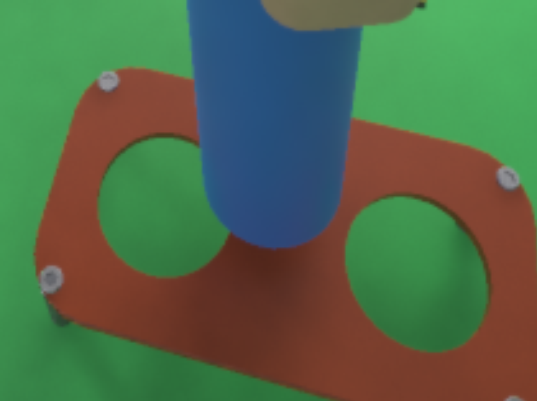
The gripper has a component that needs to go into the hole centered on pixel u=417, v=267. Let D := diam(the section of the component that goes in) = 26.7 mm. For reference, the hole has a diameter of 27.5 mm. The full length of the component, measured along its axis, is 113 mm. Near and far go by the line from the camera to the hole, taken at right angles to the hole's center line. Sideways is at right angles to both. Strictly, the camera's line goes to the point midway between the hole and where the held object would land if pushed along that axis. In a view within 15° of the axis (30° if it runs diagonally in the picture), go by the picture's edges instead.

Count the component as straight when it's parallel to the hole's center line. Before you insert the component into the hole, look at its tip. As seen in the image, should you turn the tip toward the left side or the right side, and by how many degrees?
The left side, 9.4 degrees

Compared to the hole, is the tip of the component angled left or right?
Right.

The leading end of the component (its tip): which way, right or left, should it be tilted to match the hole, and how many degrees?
Left, 9.4°

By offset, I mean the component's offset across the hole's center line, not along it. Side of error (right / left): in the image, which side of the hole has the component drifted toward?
Left

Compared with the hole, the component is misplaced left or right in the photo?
Left

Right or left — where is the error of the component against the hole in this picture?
Left

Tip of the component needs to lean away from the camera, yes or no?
Yes

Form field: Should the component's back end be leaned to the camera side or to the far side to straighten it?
The back end should be leaned 3.4° to the camera side.

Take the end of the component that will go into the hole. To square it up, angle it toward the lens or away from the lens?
Away from the lens
